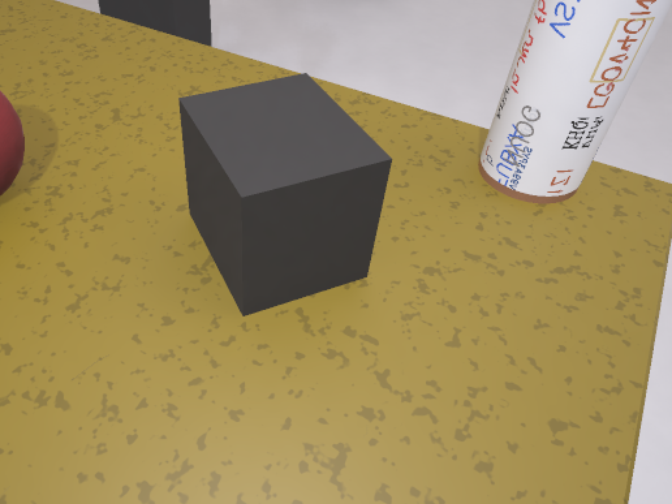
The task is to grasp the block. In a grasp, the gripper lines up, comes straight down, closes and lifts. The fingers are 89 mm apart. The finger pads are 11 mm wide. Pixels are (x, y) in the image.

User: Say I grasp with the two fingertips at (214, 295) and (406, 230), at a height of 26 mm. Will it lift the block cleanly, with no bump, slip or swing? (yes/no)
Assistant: no
